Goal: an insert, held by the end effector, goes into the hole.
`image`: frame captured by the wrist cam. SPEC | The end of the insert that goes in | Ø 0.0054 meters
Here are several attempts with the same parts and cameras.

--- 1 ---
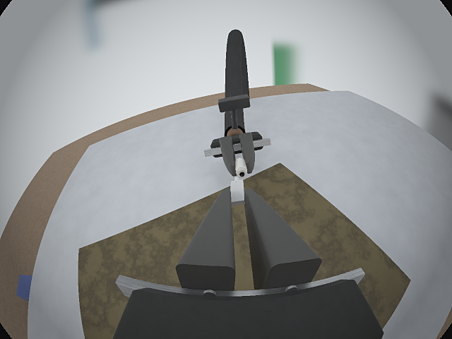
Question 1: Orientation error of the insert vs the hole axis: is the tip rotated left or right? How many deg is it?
right, 2°

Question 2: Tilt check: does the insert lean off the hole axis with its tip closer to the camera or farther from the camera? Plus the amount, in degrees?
closer, 8°

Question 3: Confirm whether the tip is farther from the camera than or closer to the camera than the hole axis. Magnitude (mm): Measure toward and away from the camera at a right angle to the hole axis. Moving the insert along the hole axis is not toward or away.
closer, 3.0 mm

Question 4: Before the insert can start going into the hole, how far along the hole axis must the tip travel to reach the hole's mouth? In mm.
Hard to tell from this far: probably 7 to 28 mm. A closer look would settle it.

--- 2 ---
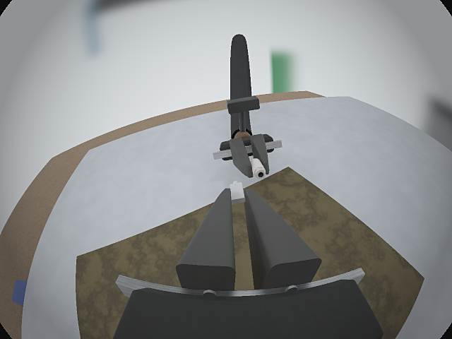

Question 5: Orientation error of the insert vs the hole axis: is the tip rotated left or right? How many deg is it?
left, 1°

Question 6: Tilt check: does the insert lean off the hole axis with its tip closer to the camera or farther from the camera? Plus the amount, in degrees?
closer, 1°

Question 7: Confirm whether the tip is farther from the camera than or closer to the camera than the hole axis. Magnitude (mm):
farther, 0.4 mm

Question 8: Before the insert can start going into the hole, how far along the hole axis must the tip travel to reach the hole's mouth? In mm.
Hard to tell from this far: probably 0 to 12 mm. A closer look would settle it.
